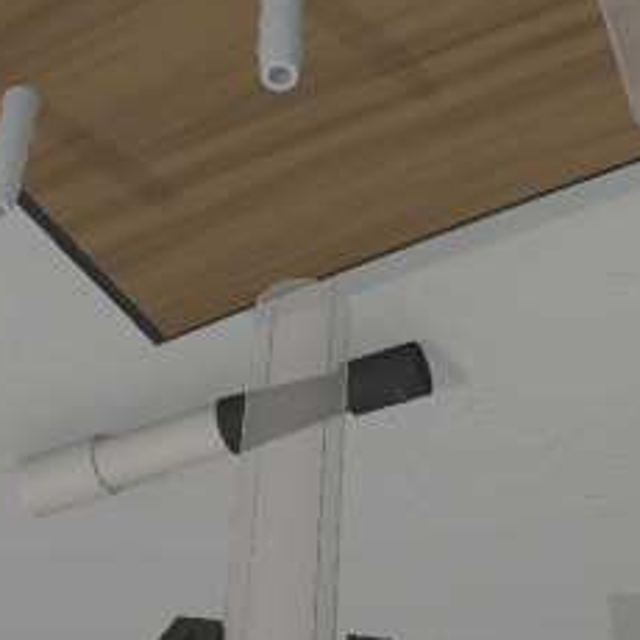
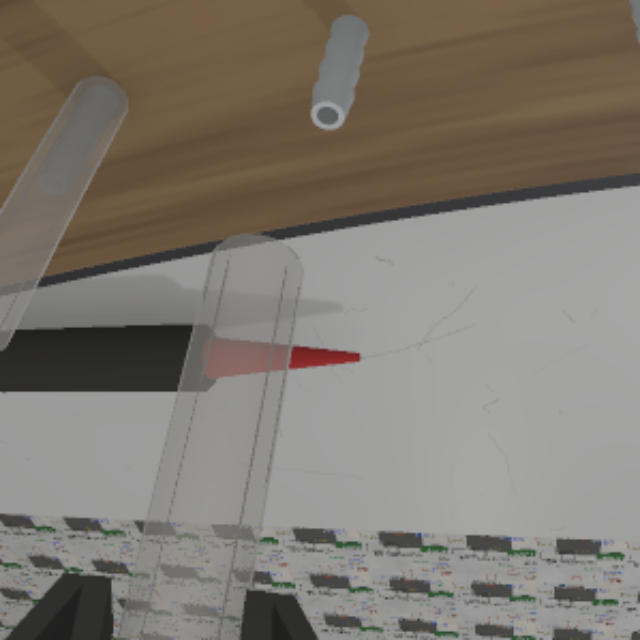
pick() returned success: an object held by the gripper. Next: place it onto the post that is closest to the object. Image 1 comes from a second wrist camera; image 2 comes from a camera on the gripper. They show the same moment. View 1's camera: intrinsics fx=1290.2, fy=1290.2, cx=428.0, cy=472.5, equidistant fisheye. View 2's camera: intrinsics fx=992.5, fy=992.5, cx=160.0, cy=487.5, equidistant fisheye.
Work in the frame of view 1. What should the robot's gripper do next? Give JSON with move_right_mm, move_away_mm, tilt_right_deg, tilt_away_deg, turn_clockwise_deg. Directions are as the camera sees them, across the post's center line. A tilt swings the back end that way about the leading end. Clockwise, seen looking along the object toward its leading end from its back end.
{"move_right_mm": -2.4, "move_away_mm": -3.0, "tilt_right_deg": 4, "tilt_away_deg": 1, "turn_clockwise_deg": 0}
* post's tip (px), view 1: [279, 76]
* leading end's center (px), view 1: [303, 309]
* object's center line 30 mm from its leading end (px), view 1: [281, 603]
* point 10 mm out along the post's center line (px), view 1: [278, 137]
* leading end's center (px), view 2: [257, 266]
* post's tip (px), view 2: [327, 115]
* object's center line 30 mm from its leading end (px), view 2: [194, 567]
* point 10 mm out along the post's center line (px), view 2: [313, 167]
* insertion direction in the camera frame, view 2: [0.26, -0.80, 0.54]
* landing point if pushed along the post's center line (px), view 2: [310, 89]
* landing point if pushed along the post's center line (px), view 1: [302, 98]

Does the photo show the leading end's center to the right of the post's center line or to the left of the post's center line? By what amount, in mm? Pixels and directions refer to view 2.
left, 2.6 mm

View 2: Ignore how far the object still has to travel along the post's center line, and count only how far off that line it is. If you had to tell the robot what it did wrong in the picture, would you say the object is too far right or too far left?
I'd say it's too far left.
